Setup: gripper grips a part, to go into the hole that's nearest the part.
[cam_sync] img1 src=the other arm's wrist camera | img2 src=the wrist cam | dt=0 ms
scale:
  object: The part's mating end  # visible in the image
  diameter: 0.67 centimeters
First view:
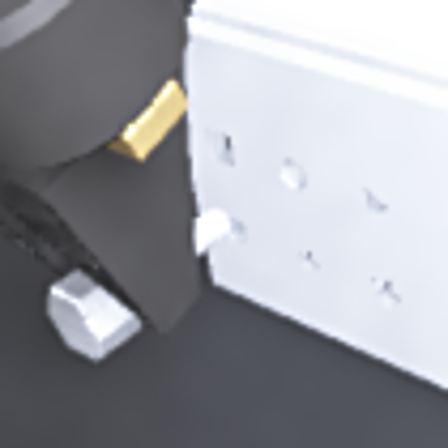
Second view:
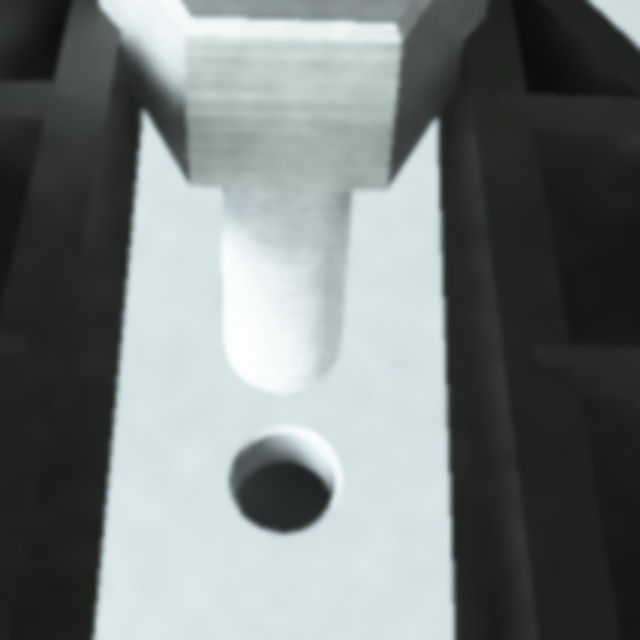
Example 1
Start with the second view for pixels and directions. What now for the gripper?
Shift the part 0.7 mm to the far side. Then slide it straight in.
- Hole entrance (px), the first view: (293, 174)
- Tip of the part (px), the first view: (218, 221)
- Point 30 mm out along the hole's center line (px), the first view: (198, 237)
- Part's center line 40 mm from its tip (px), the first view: (80, 319)
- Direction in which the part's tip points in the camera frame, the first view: [0.69, -0.51, 0.51]
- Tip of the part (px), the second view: (284, 338)
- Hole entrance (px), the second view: (284, 479)
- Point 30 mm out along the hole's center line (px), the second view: (290, 280)
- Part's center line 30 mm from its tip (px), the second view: (292, 45)
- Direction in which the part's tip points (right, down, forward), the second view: [-0.05, 0.60, 0.80]
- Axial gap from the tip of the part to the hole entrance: 24.0 mm
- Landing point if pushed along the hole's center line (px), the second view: (280, 490)
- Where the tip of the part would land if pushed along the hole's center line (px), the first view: (294, 172)
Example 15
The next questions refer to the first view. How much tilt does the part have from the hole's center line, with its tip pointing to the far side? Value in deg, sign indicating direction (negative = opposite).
-1
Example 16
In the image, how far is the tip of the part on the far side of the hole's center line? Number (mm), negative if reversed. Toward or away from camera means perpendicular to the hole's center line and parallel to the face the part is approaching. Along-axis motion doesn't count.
-0.7
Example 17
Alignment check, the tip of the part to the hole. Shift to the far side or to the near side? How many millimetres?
Far side, 0.7 mm
